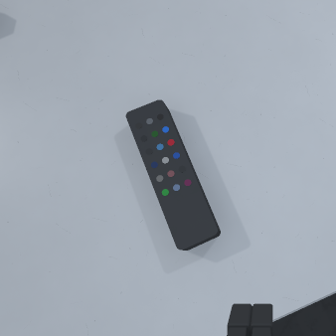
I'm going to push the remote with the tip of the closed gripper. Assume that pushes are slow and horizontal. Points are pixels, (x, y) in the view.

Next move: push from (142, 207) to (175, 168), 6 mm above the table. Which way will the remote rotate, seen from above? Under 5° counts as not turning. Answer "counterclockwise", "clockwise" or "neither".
neither
